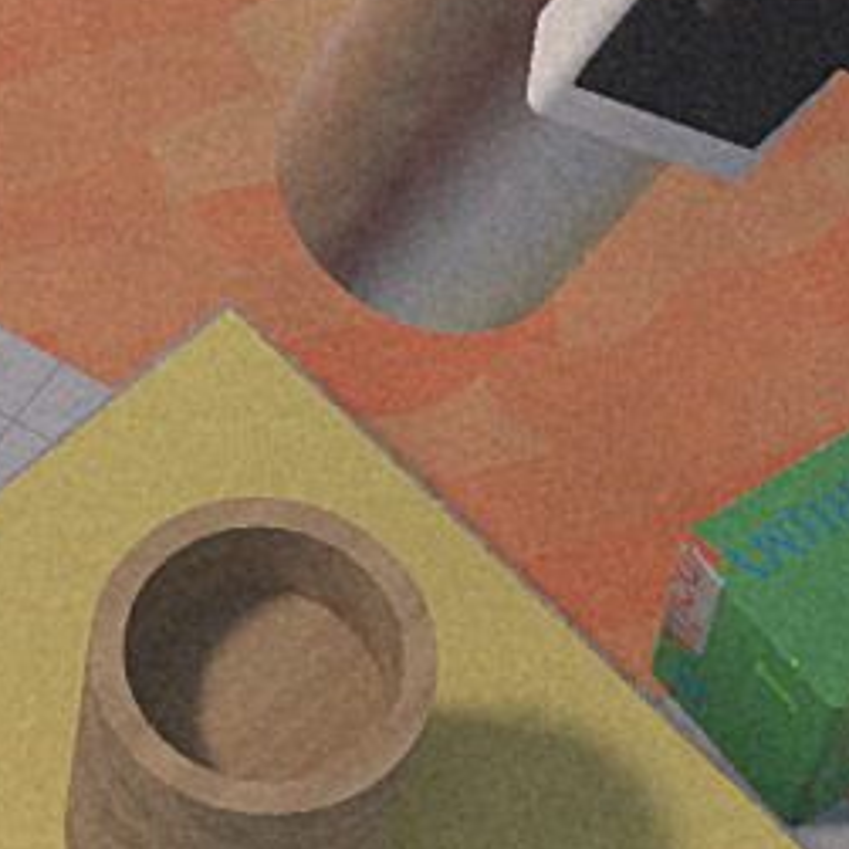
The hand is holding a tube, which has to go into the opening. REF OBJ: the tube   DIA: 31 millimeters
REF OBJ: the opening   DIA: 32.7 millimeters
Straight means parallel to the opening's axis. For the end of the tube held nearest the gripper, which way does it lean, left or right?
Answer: right

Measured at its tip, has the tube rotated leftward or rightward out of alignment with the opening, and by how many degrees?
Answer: Leftward, 15°

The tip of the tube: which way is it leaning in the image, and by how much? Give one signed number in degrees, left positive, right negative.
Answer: 15°

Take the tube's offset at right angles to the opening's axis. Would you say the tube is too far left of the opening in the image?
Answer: No

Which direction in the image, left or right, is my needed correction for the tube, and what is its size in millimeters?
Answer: Left, 4.5 mm

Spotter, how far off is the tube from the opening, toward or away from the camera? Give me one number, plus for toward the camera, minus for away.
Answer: -9.3 mm

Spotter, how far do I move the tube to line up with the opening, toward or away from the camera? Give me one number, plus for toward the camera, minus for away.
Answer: +9.3 mm

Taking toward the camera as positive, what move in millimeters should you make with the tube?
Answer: 9.3 mm
